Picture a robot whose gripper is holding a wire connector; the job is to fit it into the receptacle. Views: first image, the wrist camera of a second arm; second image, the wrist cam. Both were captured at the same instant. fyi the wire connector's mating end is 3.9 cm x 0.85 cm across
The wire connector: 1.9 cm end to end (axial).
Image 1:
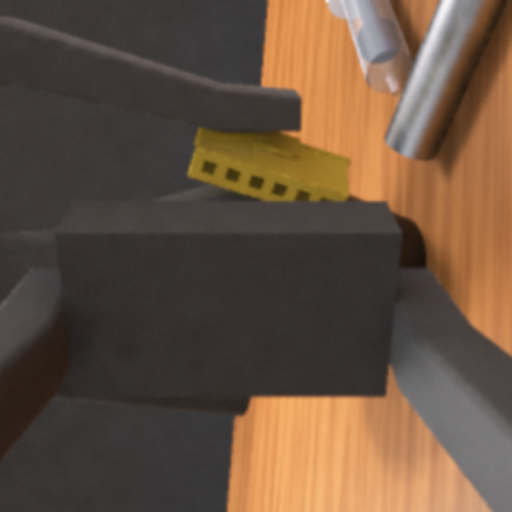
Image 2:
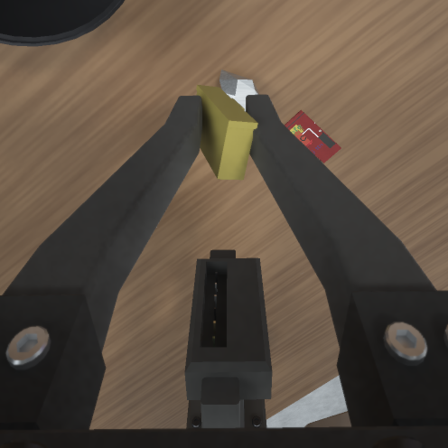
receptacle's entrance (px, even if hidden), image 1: [240, 302]
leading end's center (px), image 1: [267, 186]
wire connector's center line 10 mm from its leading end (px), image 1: [270, 166]
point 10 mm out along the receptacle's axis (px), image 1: [240, 278]
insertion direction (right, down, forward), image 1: [0.00, 0.45, -0.89]
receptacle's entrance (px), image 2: [215, 298]
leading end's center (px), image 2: [213, 153]
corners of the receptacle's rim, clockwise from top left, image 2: [206, 261], [227, 261], [226, 347], [199, 347]
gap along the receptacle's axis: 61.0 mm
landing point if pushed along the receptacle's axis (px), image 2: [218, 285]
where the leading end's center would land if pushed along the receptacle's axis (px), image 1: [277, 297]

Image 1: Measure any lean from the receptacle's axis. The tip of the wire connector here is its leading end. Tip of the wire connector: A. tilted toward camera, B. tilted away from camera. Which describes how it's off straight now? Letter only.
B

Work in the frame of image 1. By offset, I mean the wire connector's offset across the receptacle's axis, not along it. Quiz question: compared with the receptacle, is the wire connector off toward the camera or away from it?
Toward it

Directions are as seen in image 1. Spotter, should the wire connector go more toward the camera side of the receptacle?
No

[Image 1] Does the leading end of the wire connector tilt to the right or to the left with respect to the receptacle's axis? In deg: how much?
left, 6°

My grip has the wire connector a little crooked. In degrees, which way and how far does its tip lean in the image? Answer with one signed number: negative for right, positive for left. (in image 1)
6°

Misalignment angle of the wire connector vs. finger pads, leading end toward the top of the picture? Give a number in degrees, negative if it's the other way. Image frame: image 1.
-11

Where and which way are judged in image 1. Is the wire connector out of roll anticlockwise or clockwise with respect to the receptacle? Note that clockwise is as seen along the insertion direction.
anticlockwise

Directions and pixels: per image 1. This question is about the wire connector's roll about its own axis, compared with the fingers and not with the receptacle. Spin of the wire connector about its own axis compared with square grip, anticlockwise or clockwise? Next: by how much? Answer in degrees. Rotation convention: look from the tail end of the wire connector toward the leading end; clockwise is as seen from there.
anticlockwise, 18°

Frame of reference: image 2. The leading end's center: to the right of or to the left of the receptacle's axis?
right

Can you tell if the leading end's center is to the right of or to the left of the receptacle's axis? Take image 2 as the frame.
right
